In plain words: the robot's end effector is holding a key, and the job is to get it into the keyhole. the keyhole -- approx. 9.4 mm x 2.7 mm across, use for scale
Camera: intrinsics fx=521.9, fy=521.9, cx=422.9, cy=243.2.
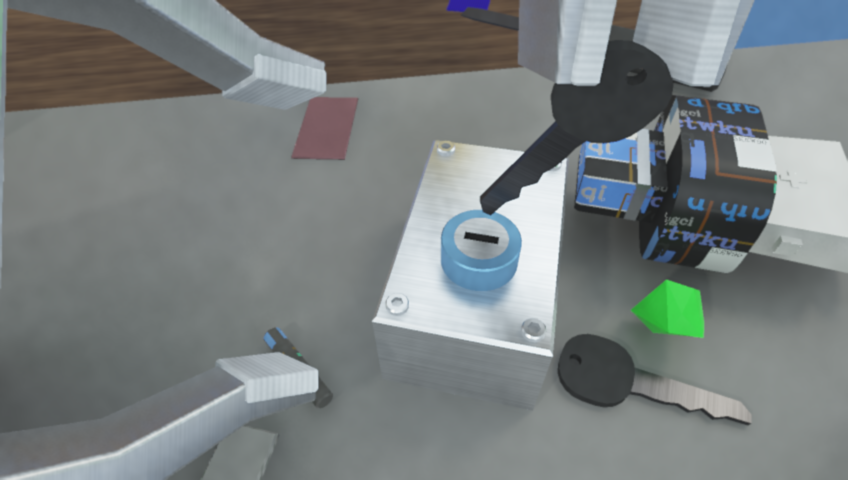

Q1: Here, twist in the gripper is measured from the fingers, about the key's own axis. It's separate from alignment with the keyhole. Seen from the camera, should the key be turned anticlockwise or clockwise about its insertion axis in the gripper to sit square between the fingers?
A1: Anticlockwise
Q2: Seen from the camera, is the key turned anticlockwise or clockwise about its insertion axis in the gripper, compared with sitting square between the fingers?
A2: Clockwise
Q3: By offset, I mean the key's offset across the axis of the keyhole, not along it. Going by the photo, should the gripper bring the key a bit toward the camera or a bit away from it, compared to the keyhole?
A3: A bit toward the camera, 5 mm.
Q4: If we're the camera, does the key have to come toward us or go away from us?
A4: toward us
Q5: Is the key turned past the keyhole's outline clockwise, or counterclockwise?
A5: counterclockwise
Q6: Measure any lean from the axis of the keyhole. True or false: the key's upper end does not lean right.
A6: false
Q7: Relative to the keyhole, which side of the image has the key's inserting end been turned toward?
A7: Left
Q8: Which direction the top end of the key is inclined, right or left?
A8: It is inclined to the right.
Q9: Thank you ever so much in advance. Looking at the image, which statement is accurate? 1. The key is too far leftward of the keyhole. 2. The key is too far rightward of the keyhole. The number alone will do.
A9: 2
